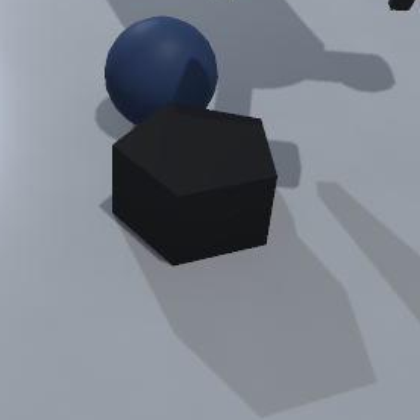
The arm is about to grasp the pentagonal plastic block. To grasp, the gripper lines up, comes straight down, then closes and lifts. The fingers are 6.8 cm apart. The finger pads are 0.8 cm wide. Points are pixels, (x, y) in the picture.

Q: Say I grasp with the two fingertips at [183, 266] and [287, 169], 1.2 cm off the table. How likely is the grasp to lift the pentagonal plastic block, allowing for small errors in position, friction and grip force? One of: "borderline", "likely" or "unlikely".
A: unlikely
